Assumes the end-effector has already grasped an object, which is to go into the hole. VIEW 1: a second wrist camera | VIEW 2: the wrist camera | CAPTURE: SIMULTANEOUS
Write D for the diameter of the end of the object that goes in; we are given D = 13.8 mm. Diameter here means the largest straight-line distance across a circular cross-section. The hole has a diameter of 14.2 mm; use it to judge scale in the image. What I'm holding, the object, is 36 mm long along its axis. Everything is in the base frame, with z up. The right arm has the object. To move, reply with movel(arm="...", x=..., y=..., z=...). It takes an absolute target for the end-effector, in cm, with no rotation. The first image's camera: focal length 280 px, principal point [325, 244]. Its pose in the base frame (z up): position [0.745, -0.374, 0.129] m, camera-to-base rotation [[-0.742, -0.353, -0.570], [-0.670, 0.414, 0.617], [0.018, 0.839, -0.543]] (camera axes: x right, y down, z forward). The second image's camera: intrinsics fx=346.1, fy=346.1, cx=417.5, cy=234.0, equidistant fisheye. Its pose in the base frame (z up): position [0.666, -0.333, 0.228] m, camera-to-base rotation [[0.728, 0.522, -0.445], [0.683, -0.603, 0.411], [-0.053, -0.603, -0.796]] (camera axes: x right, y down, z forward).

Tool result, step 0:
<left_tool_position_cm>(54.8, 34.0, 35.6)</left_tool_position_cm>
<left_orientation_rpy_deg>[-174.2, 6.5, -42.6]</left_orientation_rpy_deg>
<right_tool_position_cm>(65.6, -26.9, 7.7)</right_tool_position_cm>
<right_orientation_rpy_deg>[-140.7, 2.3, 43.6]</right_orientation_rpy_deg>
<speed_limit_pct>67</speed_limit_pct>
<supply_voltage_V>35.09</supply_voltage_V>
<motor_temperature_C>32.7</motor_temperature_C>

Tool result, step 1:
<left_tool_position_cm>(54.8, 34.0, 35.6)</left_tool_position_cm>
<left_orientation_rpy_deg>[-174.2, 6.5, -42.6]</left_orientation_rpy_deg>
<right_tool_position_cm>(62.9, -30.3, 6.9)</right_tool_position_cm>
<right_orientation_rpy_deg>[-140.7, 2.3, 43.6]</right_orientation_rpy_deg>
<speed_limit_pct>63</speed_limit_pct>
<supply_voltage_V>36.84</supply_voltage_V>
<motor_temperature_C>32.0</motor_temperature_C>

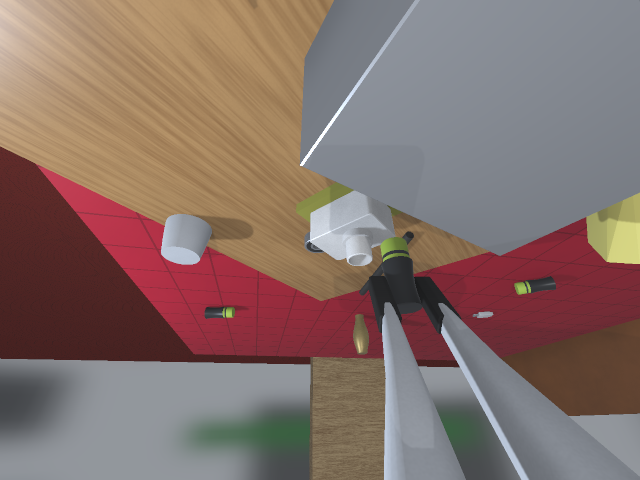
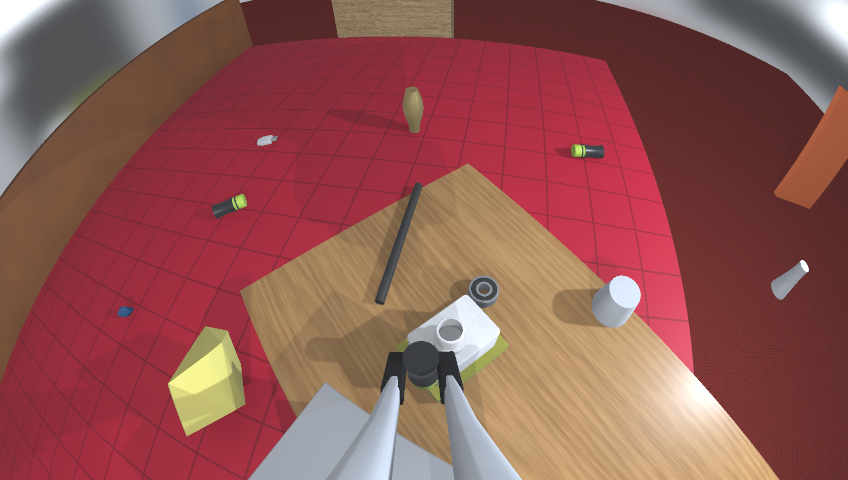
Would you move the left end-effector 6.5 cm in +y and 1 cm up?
movel(arm="left", x=54.8, y=40.5, z=36.6)
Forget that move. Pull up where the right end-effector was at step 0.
(65.6, -26.9, 7.7)
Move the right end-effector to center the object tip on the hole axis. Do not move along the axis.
movel(arm="right", x=62.0, y=-27.1, z=6.9)
